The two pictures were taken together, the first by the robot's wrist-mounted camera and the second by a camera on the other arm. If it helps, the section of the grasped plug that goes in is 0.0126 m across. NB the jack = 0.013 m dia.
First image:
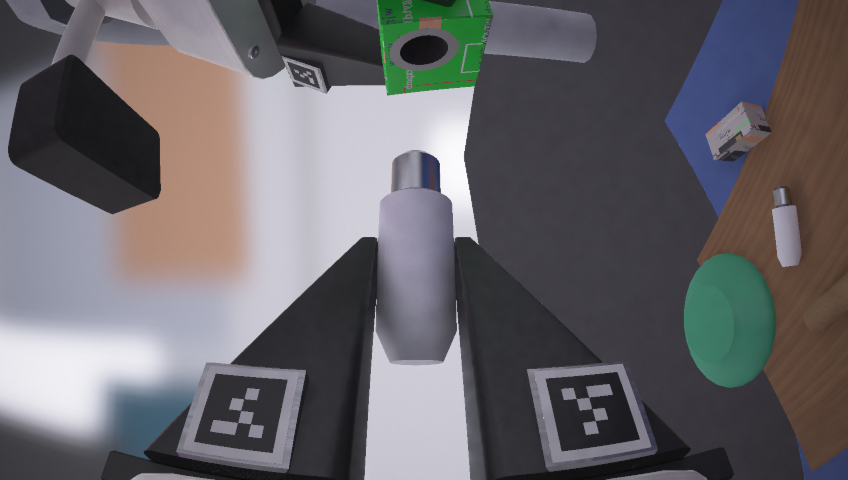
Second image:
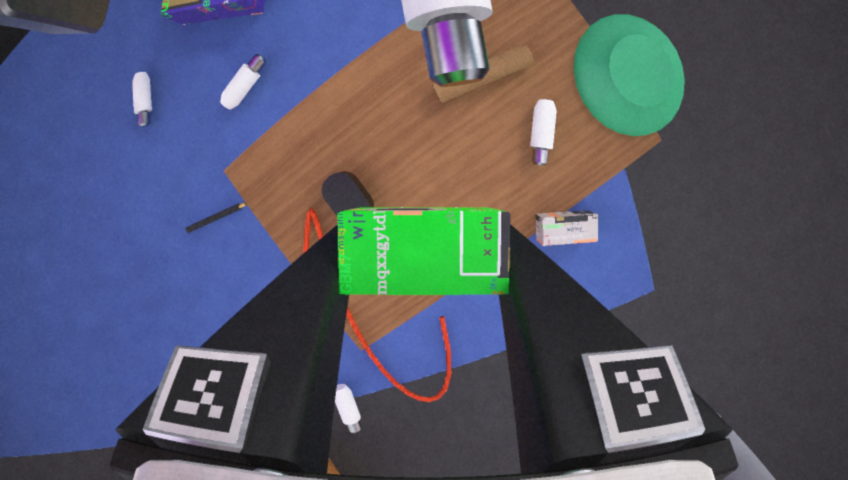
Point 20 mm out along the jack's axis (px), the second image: (404,117)
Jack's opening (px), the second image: (404,209)

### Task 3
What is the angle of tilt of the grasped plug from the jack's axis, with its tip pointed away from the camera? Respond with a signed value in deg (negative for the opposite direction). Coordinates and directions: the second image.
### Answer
9

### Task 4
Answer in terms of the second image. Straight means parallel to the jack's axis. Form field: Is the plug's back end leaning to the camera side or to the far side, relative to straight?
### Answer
The back end leans 9° to the camera side.
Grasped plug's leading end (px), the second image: (461,82)

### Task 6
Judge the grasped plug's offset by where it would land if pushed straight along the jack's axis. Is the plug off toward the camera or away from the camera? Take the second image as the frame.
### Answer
toward the camera

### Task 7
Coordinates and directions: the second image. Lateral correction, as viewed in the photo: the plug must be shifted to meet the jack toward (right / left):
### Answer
Left
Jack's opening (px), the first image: (424,50)
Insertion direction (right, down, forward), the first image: [-0.15, -0.97, 0.21]
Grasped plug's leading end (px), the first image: (415,159)
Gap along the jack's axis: 26.4 mm

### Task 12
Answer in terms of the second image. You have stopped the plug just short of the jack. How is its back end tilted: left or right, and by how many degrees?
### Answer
Left, 10°
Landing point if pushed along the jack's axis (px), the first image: (402,77)
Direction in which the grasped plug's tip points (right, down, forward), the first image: [-0.01, -0.92, 0.39]
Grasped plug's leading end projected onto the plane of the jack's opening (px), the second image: (461,210)
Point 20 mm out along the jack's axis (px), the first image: (436,113)
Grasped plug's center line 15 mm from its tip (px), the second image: (448,14)
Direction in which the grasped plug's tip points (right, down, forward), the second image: [0.17, 0.95, 0.25]
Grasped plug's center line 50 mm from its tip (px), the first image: (416,353)

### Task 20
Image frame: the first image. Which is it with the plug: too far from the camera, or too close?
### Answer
Too far from the camera, 11.2 mm.

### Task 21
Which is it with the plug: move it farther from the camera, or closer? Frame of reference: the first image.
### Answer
Move it closer to the camera, 11.2 mm.
